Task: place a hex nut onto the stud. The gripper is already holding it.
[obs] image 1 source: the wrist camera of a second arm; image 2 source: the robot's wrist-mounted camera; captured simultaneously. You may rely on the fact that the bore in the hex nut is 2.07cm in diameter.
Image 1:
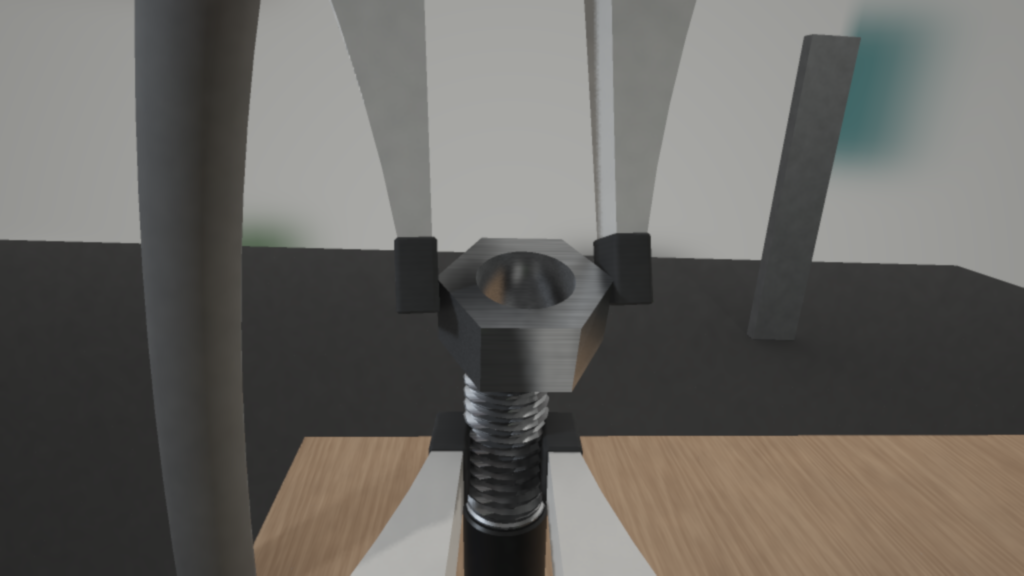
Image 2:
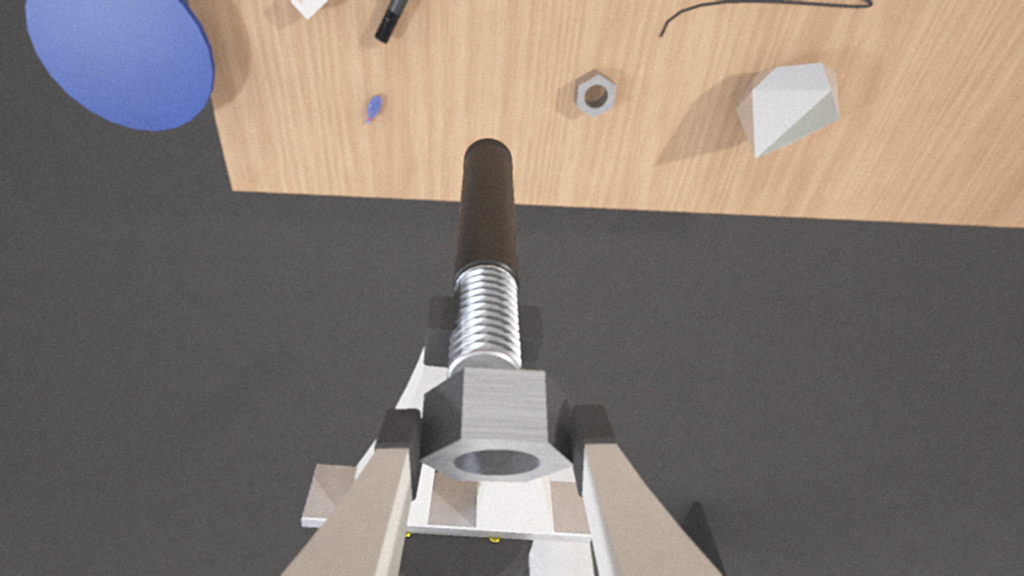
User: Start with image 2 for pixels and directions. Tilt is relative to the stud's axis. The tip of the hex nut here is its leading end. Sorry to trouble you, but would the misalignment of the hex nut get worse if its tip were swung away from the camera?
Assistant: No
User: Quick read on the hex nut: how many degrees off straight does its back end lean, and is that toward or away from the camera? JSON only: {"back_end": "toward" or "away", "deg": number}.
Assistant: {"back_end": "away", "deg": 18}
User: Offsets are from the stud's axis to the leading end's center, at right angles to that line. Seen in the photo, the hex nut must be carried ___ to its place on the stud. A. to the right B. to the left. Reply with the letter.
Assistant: B
